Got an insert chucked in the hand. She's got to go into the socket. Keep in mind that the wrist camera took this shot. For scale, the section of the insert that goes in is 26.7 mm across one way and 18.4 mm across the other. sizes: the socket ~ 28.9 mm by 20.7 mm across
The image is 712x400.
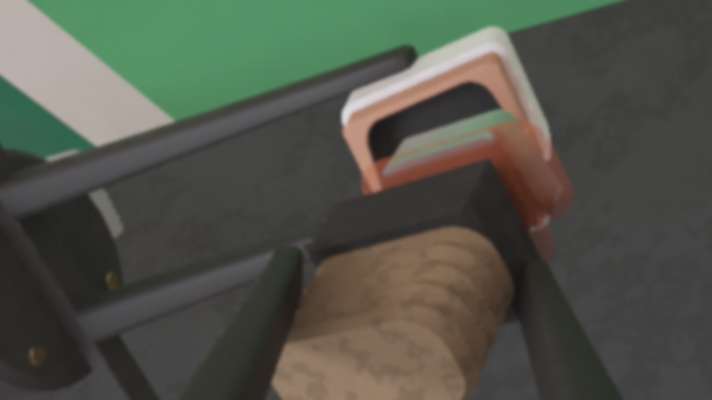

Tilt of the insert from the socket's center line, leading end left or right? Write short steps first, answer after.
Leading end at [475, 166]
50 mm back along its center line: [374, 351]
If it were straight, that would be at [465, 300]
The difference has a component of 84.5 px left
At about 7.61 px/mm, that's 84.5 / 7.61 = 11.1 mm
Its tail end leans asin(11.1 / 50) = 13° that way, so its leading end points right
Answer: right

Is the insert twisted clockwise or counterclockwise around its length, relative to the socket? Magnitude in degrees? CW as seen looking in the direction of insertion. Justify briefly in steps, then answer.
Across its leading end, its midline runs from [453, 123] to [496, 207]
Matched to the socket, that would run from [454, 123] to [496, 207]
So it's rolled about 1° counterclockwise
Answer: counterclockwise, 1°

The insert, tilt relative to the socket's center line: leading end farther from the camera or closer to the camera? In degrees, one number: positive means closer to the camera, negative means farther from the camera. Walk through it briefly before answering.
Leading end at [475, 166]
50 mm back along its center line: [374, 351]
If it were straight, that would be at [465, 300]
The difference has a component of 71.6 px farther from the camera
At about 6.67 px/mm, that's 71.6 / 6.67 = 10.7 mm
Its tail end leans asin(10.7 / 50) = 12° that way, so its leading end points closer to the camera
Answer: +12

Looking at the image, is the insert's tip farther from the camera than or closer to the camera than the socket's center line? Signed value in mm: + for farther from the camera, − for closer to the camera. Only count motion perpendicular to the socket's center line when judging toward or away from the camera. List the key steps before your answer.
Leading end at [475, 166], socket at [443, 150]
Gap along the axis ≈ 18.8 mm
Pushed straight in, it lands at [478, 131]
Its miss has a component of 22.6 px closer to the camera
Scale that way ≈ 4.96 px/mm
Offset = 22.6 / 4.96 = 4.6 mm
Answer: -4.6

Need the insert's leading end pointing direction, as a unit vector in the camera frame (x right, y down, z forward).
[0.34, -0.52, 0.78]

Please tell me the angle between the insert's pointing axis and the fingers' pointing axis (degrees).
27°

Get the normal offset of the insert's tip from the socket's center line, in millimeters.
7.6 mm
